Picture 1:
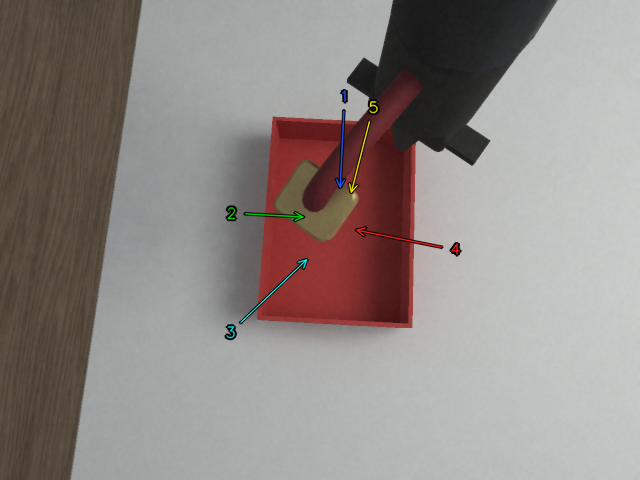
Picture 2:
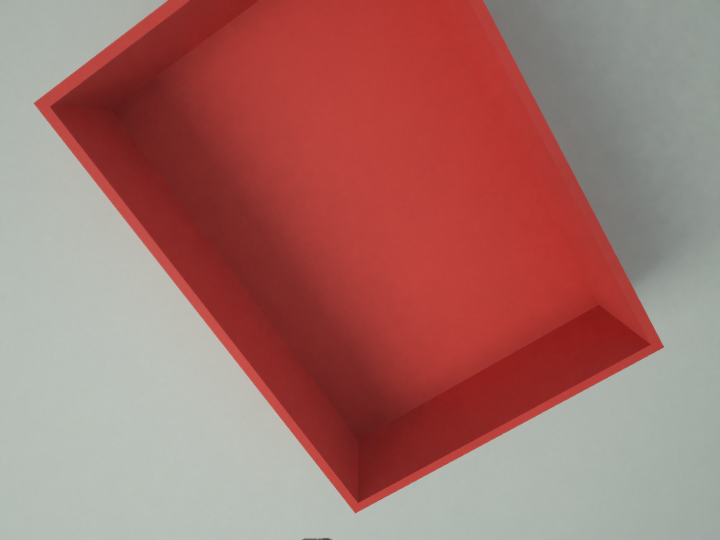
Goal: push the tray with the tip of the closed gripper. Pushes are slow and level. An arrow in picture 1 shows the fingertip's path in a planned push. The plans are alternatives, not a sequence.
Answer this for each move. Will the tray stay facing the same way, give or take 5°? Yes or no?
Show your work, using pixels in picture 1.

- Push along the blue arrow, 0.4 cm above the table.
Center of mass: (338, 225)
Path: (343, 110) to (340, 187)
Looking along the push, its line passes 0.1 cm left of the center of mass.
That leaves almost no lever to turn it.
Answer: Yes

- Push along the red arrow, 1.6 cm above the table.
Center of mass: (338, 225)
Path: (441, 247) to (357, 230)
Looking along the push, its line passes 0.1 cm left of the center of mass.
That leaves almost no lever to turn it.
Answer: Yes
